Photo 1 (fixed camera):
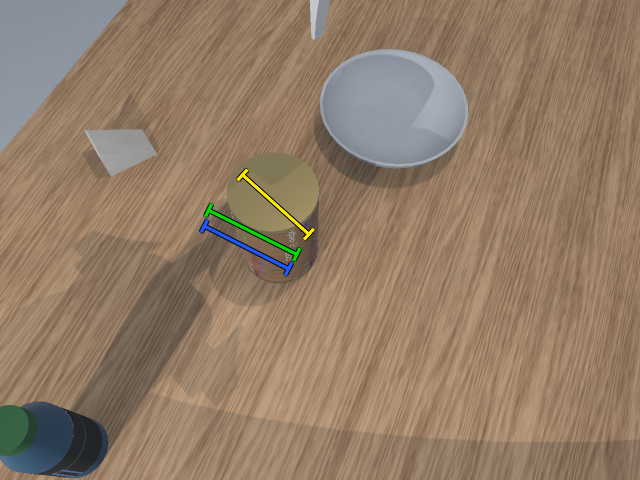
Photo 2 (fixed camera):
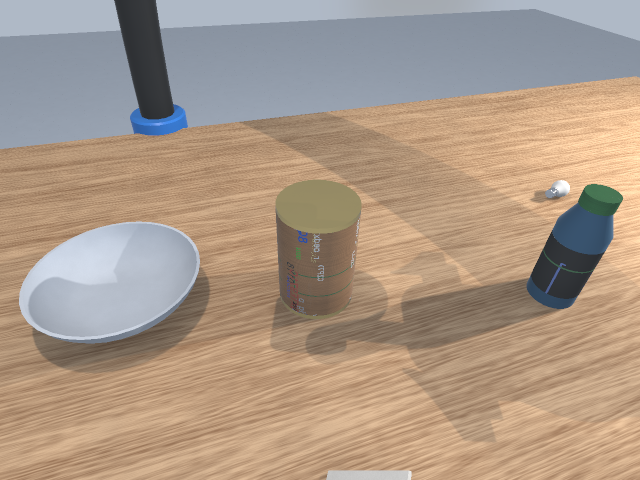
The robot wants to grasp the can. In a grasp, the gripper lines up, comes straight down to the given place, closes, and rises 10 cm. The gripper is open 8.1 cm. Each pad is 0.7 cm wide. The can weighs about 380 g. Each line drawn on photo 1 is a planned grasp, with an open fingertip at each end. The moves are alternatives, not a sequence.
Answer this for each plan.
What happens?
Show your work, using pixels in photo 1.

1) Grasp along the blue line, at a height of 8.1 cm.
Open fingertips: (204, 226) and (288, 268)
Way in: clear.
Between the pads: nothing. They close 0.3 cm to the side of it.
Answer: The fingers miss it, and close on air.

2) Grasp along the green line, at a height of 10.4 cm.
Open fingertips: (208, 210) and (296, 254)
Way in: clear.
The fingers overlap it by 0.6 cm from their tips.
They meet a corner or a slope.
That's too steep for friction to hold.
Answer: It slips out as the fingers close.
